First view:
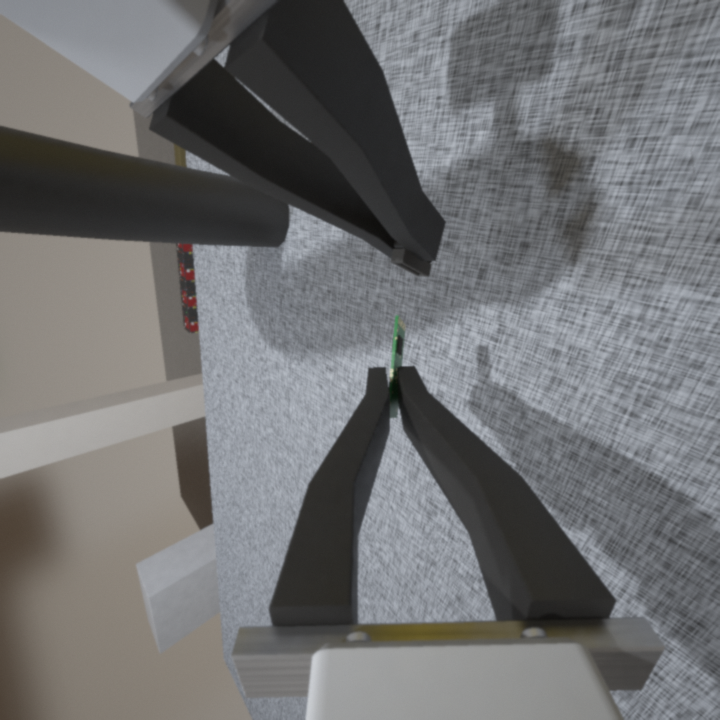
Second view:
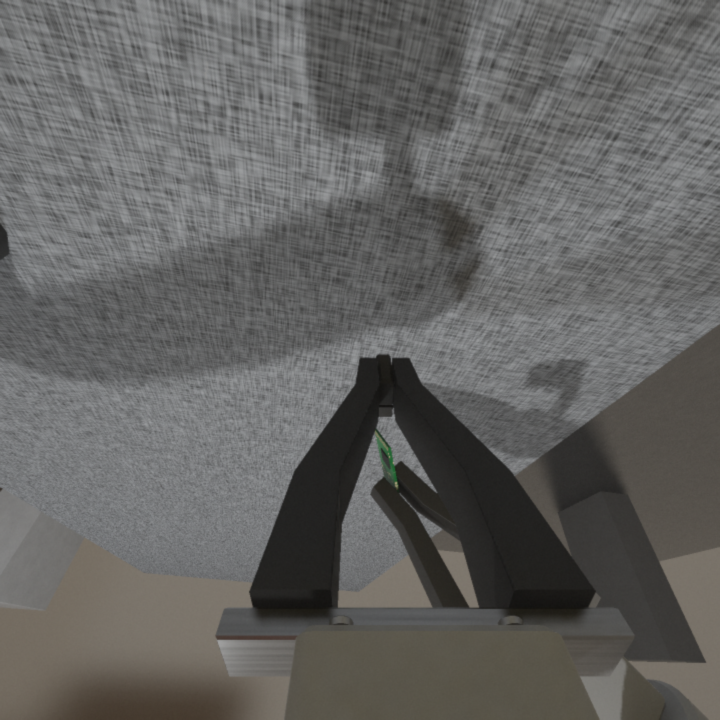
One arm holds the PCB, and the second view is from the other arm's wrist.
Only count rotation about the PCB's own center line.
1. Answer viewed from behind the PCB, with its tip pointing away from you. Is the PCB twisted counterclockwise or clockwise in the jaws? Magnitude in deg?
Counterclockwise, 17°
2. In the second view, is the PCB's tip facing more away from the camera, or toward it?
Toward
